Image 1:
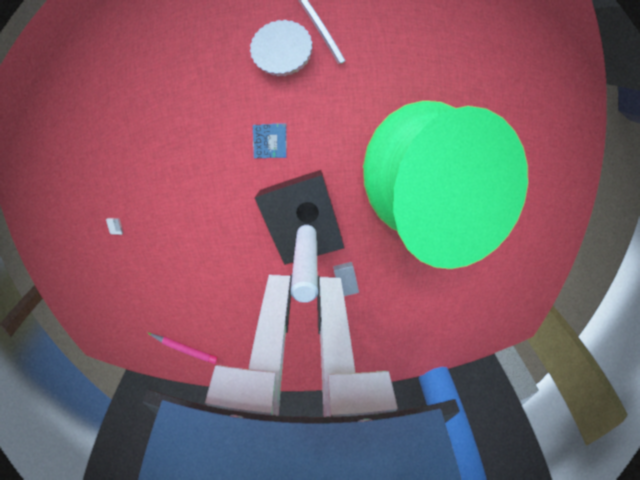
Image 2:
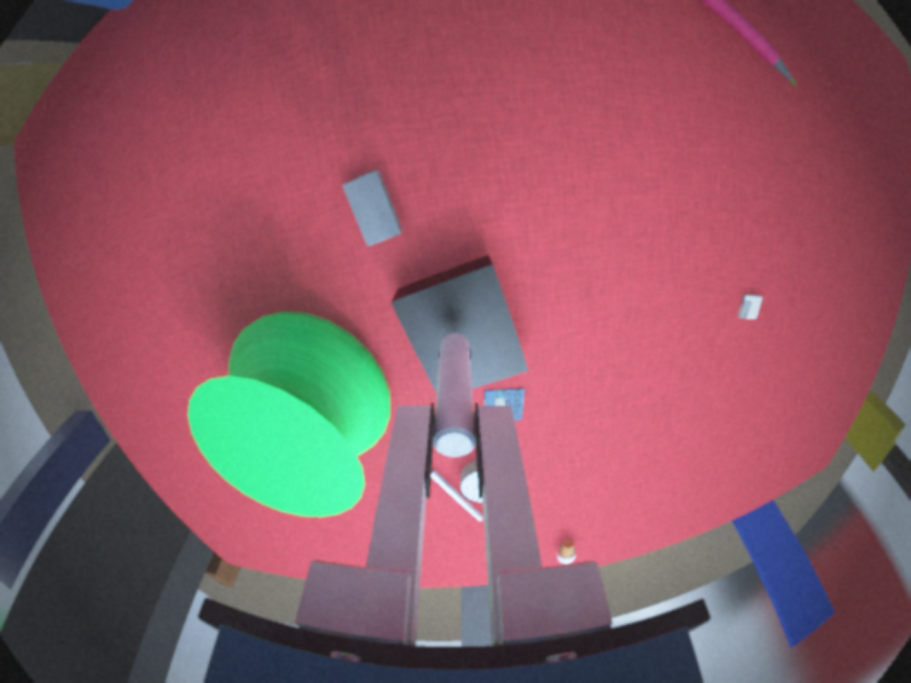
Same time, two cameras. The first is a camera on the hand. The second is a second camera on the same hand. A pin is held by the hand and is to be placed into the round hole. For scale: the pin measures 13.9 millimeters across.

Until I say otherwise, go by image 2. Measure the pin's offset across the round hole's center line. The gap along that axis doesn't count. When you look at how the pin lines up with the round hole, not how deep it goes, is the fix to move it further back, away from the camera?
Yes
